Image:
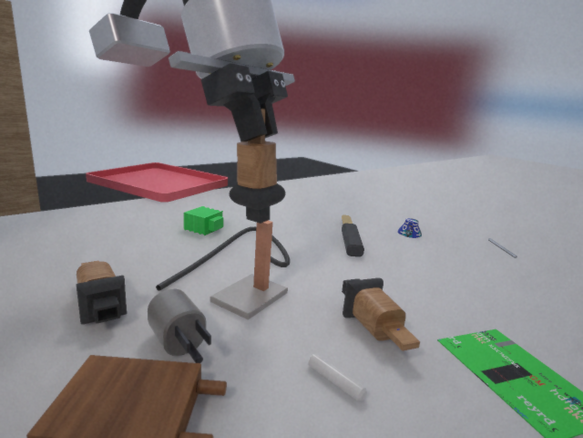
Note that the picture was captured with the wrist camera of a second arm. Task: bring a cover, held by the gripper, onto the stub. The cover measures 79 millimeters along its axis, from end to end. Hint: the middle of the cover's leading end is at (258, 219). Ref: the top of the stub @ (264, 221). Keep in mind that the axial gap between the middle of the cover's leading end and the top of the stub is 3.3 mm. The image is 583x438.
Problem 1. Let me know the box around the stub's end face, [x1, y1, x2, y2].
[256, 218, 272, 223]
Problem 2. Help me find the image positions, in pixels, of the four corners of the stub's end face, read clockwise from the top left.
(256, 220), (262, 218), (272, 221), (267, 223)
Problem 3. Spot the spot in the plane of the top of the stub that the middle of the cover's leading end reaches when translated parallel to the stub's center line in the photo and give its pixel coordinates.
(257, 223)
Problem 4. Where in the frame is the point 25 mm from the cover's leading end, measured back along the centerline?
(257, 186)
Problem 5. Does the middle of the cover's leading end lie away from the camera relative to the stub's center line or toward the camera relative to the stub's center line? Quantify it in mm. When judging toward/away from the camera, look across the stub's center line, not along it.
Unclear from this view: somewhere between 12 mm toward and 1 mm toward. I'd look again from closer, or from another side.
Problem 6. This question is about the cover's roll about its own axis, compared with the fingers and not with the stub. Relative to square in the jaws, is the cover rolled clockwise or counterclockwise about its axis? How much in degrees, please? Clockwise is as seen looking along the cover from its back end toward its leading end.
5.5 degrees clockwise
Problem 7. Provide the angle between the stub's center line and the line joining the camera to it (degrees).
70.8
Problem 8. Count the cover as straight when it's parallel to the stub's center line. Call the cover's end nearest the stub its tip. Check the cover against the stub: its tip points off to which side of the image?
Right
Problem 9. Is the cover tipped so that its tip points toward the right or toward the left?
Its tip points toward the right.
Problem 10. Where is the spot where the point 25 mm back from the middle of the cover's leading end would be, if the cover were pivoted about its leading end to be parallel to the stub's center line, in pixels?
(259, 186)
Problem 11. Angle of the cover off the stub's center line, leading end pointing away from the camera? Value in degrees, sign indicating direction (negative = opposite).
0.7
